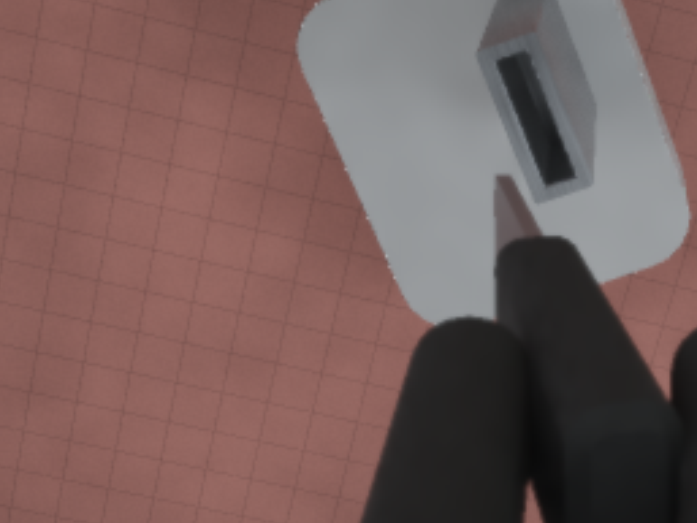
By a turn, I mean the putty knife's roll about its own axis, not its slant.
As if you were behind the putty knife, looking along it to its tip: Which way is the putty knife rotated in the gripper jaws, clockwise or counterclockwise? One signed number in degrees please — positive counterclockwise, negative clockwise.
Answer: +1
